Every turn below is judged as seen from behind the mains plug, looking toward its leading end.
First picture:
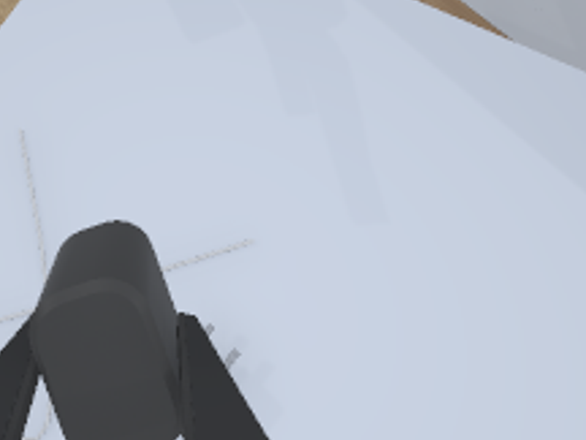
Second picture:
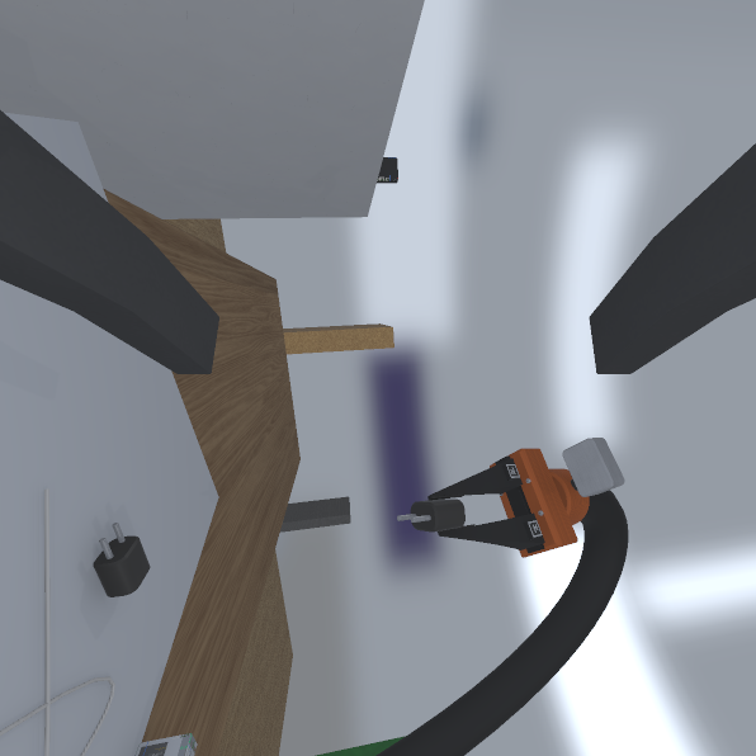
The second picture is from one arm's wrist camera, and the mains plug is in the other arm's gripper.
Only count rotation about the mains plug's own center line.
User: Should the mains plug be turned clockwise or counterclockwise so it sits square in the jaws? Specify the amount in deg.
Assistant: Clockwise, 20.2°
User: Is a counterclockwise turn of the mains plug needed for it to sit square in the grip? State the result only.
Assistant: No
